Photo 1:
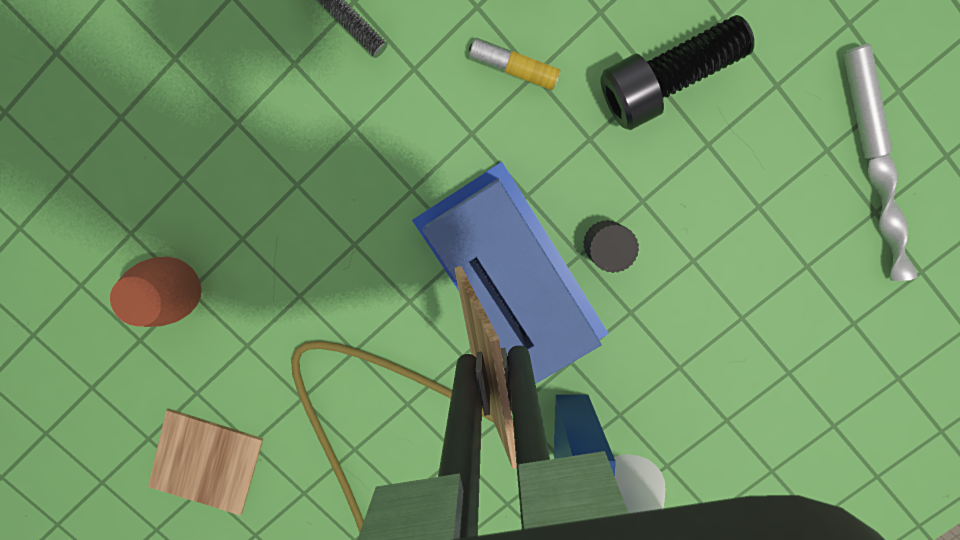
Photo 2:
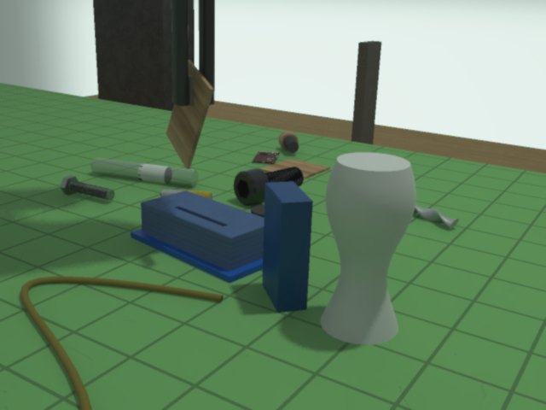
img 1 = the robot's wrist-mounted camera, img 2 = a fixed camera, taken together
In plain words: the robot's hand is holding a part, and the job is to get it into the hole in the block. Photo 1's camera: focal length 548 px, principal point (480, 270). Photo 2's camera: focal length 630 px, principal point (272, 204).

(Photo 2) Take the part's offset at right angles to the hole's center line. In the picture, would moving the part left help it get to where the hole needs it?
No
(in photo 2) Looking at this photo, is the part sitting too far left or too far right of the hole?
It's sitting too far left.
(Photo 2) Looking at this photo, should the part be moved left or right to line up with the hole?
It should be moved right.
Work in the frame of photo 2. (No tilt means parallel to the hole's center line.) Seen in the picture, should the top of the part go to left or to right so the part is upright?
left
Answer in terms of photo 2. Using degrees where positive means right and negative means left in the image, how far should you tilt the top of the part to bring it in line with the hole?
-16°
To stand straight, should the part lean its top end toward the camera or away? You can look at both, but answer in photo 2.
away
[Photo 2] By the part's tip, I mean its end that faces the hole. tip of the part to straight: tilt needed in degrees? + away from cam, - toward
-10°
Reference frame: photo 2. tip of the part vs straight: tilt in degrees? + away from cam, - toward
+10°
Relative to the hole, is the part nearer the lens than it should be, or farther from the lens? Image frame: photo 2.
Farther
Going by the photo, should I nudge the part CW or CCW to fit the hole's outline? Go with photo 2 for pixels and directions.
Nudge it 22° CCW.
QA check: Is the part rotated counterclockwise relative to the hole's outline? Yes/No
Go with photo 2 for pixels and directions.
No
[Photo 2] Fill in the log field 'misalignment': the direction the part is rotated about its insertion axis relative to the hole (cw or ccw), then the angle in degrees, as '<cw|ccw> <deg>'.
cw 22
